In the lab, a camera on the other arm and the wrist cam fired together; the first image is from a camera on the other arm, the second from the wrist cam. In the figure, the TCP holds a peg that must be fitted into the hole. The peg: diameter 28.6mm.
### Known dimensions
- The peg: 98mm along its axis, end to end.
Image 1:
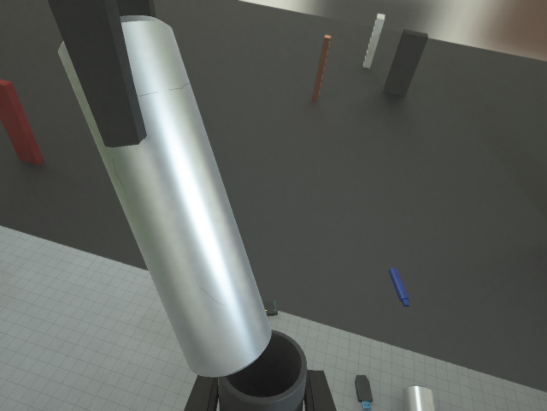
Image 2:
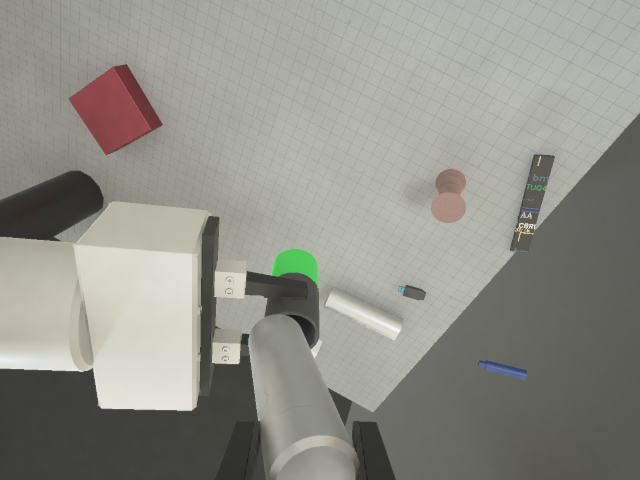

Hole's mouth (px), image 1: [262, 361]
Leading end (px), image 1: [231, 348]
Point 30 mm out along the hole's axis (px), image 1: [264, 296]
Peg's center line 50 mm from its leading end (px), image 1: [179, 206]
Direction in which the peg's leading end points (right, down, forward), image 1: [0.28, 0.93, 0.25]
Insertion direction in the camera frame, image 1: [-0.04, 0.91, 0.42]
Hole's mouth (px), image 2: [290, 334]
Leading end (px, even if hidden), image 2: [275, 338]
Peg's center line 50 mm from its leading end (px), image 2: [290, 391]
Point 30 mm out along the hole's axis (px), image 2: [288, 375]
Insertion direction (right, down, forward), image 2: [-0.02, -0.48, 0.88]
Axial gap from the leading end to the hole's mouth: 15.6 mm
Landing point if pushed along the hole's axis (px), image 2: [277, 319]
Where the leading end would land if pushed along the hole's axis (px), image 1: [232, 381]
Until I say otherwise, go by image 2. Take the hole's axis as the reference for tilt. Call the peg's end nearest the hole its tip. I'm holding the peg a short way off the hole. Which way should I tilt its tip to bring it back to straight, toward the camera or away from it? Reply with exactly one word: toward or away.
toward
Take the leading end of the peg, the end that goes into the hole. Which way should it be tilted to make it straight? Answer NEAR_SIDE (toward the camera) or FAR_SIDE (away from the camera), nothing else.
NEAR_SIDE
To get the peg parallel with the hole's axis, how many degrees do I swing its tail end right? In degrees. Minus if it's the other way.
-10
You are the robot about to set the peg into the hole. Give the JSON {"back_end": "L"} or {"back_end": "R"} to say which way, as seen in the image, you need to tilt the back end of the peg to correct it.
{"back_end": "L"}
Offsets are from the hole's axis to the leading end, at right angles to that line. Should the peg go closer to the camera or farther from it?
Farther
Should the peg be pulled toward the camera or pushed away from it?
pushed
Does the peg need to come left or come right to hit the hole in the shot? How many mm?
Right, 8.1 mm
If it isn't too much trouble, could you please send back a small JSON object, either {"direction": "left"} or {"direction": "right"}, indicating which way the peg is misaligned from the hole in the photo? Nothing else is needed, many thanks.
{"direction": "left"}
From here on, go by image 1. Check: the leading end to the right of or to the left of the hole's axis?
Left
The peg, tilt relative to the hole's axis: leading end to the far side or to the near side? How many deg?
Near side, 11 degrees
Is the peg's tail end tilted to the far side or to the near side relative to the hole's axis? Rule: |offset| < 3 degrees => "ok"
Far side
